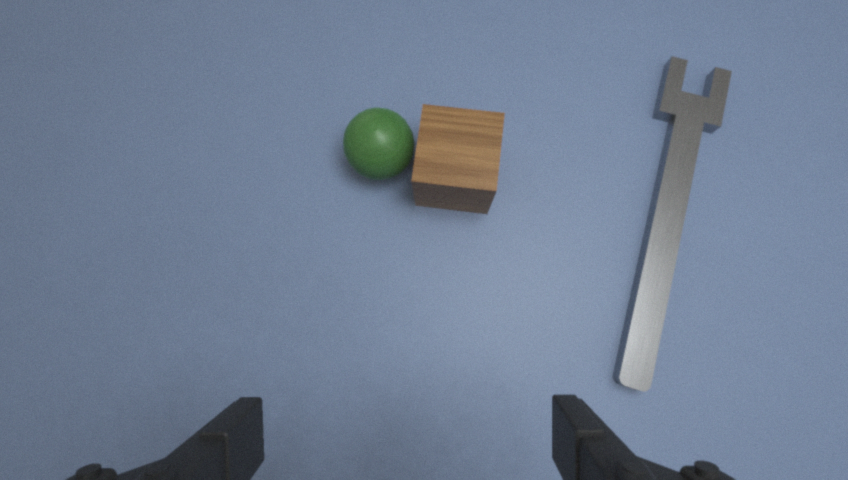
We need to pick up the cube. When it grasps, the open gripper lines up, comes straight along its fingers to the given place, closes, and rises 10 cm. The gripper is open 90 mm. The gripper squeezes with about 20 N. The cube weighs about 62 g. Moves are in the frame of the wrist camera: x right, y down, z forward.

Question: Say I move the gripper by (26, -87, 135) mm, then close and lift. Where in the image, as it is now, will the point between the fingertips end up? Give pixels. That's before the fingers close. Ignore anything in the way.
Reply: (457, 194)

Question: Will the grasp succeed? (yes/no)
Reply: yes
